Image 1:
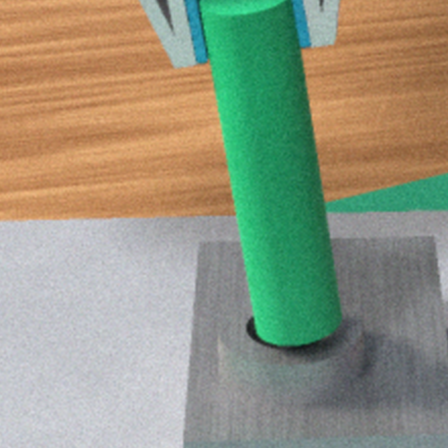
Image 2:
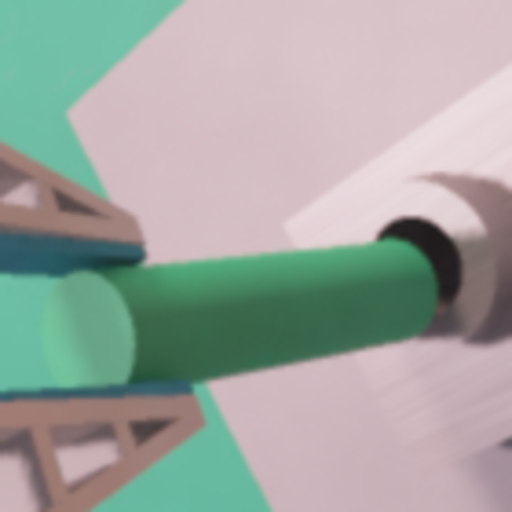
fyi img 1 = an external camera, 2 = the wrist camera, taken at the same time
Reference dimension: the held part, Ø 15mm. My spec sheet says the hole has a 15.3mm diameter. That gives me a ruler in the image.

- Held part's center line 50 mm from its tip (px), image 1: (255,58)
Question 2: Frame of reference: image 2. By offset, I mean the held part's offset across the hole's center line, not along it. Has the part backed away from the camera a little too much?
Yes
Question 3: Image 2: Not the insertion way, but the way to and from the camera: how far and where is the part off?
3.2 mm too far from the camera
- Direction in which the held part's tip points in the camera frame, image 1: [0.12, 0.91, 0.39]
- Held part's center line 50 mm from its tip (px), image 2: (153,328)
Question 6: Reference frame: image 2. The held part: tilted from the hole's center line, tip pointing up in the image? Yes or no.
No
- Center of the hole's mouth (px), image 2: (414,267)
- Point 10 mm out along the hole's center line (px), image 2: (378,281)
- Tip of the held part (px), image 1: (299,322)
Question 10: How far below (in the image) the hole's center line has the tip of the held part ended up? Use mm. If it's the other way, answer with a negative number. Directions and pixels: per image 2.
2.1
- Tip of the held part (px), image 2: (392,291)
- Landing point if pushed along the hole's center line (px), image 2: (402,288)
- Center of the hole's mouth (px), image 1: (290,326)
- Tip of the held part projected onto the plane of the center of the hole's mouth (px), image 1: (299,336)
